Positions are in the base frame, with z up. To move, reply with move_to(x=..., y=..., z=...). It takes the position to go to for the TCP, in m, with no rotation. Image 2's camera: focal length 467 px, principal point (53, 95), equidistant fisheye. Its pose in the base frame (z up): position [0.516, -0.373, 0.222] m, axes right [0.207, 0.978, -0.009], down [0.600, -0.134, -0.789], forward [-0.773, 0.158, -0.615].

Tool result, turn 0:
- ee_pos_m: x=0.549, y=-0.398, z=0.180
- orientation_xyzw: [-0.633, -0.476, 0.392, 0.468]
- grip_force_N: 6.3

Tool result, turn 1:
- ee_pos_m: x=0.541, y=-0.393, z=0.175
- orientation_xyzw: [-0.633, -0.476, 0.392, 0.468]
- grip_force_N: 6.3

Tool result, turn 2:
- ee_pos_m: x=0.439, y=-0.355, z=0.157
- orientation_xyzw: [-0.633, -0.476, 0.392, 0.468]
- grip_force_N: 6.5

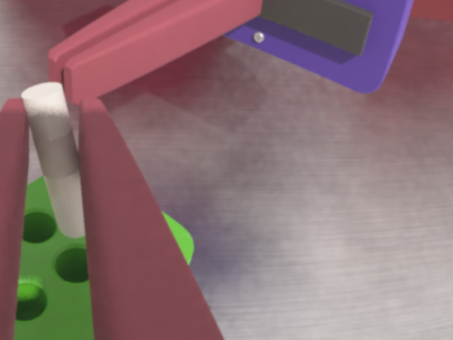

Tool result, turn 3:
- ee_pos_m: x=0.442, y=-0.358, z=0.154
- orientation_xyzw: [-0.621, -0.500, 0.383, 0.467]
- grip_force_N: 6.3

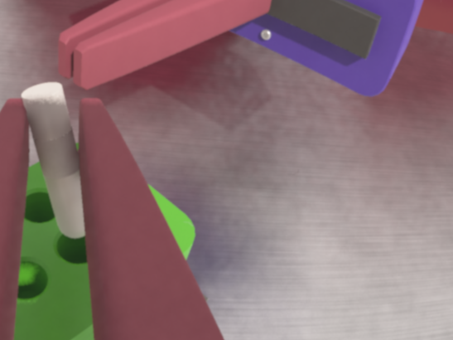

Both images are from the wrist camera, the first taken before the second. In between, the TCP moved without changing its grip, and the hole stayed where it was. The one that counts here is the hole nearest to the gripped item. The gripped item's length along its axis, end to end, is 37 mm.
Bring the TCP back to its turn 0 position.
move_to(x=0.549, y=-0.398, z=0.180)
